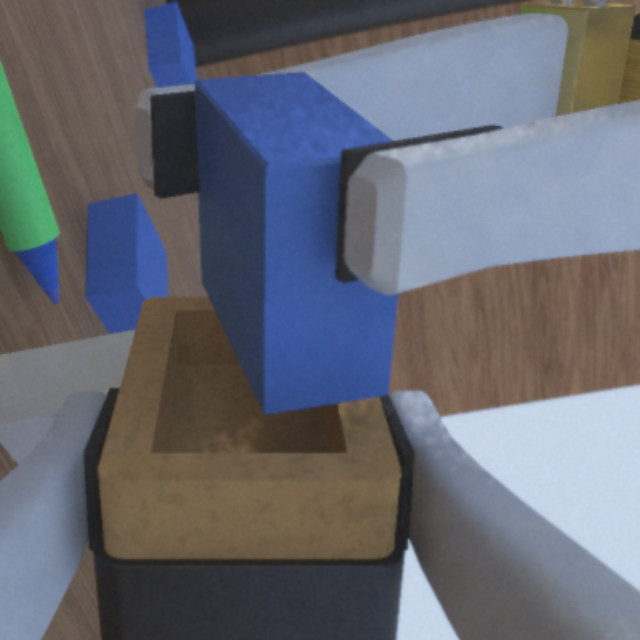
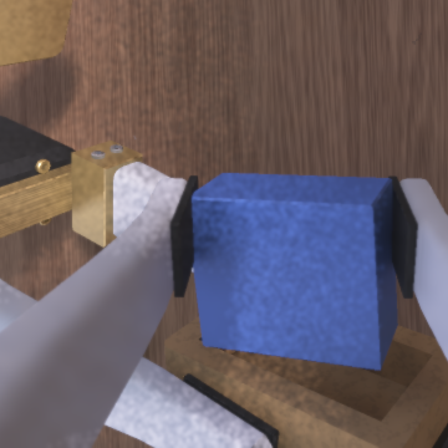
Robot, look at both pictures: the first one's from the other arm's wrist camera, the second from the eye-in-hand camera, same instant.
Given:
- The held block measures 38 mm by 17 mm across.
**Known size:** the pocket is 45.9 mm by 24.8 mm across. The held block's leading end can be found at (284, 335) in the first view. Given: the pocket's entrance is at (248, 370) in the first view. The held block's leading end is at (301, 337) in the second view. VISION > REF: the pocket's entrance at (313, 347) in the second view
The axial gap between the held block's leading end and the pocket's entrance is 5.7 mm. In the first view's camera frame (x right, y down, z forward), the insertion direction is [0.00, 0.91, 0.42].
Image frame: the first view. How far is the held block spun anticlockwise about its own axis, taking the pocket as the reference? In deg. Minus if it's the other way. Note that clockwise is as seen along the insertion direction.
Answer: 14
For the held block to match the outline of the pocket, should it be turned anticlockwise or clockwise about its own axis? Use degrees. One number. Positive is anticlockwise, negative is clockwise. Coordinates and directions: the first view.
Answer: -14
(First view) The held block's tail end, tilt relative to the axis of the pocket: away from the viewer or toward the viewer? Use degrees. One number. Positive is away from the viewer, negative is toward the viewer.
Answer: -6
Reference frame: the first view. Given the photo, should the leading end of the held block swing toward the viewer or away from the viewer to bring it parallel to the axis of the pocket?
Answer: toward
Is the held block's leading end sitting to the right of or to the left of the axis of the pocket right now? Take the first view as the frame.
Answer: right
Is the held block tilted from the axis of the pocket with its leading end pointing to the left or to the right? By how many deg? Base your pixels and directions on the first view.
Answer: 0°
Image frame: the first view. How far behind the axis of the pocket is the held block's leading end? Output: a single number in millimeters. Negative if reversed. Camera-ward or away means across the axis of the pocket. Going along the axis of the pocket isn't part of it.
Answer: 0.4
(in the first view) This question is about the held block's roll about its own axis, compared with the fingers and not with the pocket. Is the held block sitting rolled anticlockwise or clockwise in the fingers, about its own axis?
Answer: clockwise
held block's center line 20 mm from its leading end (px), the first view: (287, 209)
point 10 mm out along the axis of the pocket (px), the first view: (248, 309)
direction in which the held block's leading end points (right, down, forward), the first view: [0.01, 0.86, 0.51]
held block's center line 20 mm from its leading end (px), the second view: (294, 249)
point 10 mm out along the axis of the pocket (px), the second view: (314, 307)
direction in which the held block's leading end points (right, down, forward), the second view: [0.08, 0.97, 0.25]
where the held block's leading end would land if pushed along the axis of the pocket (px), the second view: (300, 359)
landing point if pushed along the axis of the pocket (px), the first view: (283, 369)
